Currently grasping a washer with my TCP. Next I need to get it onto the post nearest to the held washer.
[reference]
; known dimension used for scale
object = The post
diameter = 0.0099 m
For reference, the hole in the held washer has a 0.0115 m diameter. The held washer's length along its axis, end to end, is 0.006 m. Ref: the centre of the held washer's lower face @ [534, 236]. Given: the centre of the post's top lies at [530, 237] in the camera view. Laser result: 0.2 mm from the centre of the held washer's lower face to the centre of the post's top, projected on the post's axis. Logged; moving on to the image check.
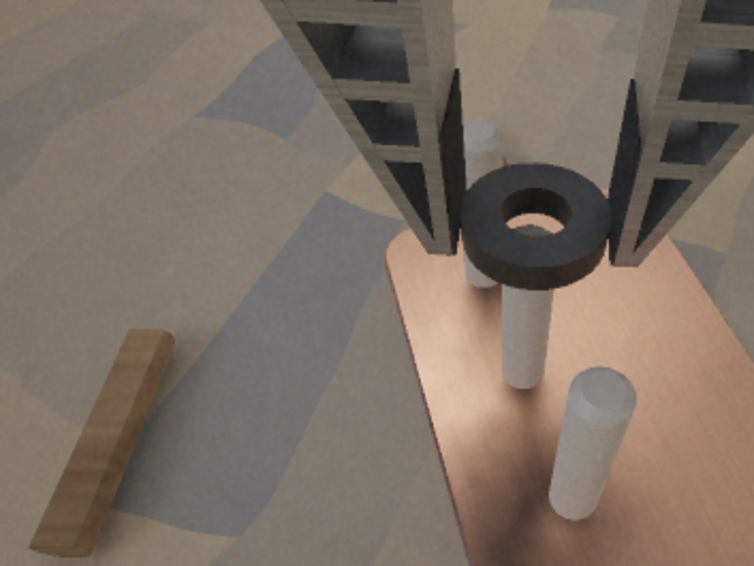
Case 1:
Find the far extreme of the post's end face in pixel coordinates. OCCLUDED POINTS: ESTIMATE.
[531, 224]
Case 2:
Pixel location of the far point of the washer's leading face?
[537, 189]
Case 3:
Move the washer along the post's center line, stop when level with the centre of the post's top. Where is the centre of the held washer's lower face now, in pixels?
[534, 237]
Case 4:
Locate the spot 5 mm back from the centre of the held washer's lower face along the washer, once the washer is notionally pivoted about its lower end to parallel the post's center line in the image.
[535, 214]
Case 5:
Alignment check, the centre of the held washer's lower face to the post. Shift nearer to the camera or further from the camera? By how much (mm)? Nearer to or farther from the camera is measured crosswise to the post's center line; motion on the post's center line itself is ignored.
0 mm
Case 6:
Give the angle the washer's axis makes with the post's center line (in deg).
0°
